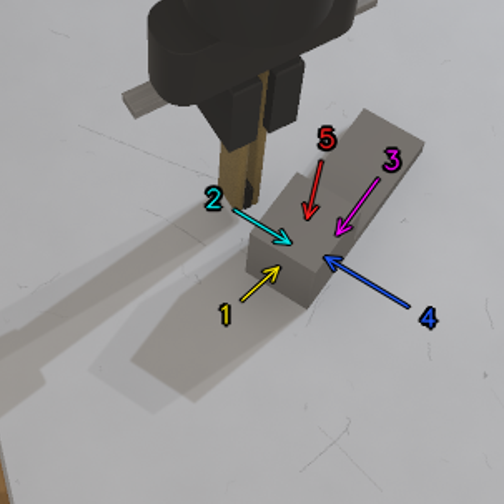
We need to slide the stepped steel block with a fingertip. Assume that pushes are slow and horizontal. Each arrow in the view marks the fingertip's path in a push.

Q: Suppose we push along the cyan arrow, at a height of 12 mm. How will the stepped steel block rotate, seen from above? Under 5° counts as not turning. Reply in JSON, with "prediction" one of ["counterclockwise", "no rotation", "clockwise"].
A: {"prediction": "counterclockwise"}
